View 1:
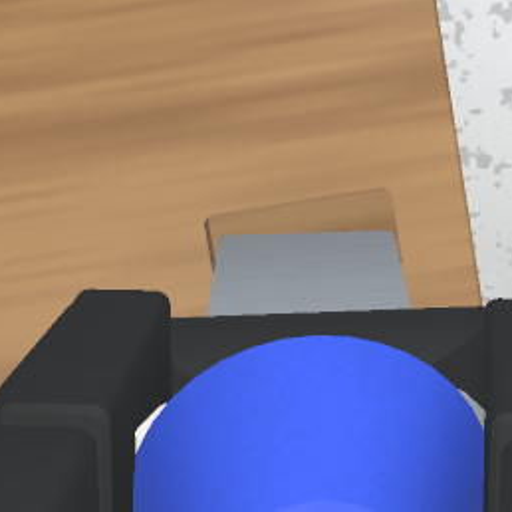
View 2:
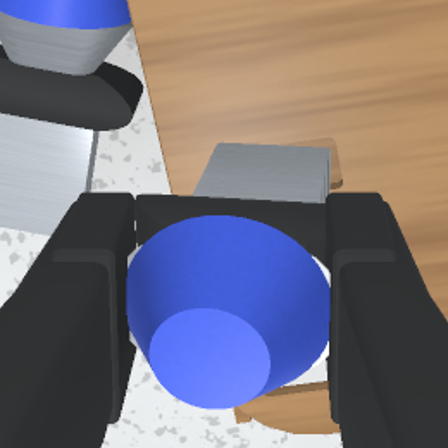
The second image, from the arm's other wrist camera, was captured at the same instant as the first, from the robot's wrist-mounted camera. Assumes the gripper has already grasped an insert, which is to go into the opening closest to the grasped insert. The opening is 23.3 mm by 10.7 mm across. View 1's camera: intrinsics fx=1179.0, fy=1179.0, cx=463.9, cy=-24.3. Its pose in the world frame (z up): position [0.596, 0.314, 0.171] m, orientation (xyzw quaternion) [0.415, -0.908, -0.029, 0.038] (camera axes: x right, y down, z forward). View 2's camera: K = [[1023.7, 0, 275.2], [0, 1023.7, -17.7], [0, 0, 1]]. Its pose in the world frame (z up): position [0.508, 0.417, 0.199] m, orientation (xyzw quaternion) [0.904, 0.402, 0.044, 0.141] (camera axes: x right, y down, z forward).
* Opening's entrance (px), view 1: (303, 242)
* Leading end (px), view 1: (307, 263)
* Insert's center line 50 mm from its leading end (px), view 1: (314, 502)
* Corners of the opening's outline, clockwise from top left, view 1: (202, 215), (390, 186), (403, 269), (217, 299)
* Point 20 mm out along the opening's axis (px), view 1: (286, 300)
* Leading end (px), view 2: (274, 165)
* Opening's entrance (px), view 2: (277, 171)
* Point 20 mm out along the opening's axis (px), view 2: (273, 227)
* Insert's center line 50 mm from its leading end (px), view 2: (225, 311)
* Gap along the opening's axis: 1.6 mm
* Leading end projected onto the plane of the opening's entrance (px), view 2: (274, 161)
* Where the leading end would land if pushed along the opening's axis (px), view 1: (308, 259)
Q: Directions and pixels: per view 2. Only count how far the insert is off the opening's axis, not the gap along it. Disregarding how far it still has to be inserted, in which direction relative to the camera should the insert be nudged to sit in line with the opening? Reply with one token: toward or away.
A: away
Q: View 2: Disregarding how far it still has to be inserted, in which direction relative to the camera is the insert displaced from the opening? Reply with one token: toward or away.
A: toward
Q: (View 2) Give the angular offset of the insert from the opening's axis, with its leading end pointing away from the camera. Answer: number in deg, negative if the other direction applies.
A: 3
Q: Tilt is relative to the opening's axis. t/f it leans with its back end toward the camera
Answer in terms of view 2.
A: true
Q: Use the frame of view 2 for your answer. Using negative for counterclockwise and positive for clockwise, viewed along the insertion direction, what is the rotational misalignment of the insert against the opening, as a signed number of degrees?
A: +10°
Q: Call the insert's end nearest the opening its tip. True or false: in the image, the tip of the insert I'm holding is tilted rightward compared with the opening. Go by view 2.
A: True
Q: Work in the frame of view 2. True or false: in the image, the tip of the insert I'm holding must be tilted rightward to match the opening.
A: False
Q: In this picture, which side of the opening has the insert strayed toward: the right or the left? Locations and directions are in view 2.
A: It has strayed toward the left.
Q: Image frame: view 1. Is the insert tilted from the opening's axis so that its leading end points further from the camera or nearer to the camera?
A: Nearer
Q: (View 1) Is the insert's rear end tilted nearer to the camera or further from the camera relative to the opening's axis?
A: Further
